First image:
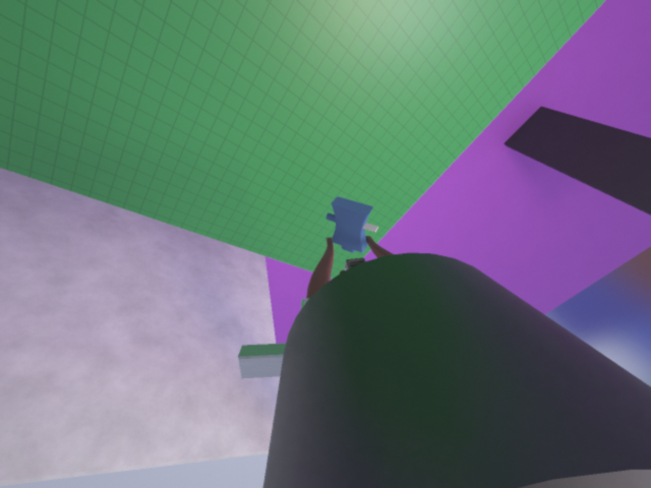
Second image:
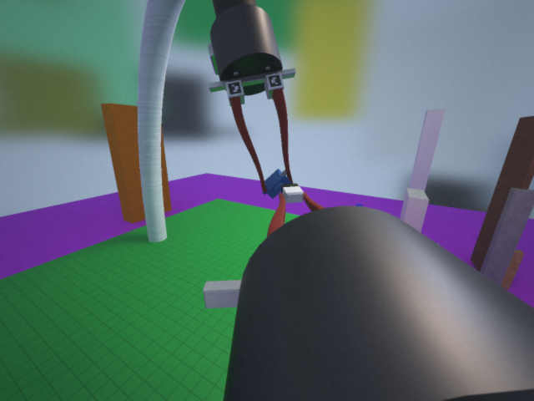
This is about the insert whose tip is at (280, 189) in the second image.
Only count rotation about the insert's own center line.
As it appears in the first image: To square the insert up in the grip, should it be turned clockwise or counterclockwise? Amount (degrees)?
31° counterclockwise

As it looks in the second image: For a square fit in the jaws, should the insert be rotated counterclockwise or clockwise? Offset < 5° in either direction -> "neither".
clockwise
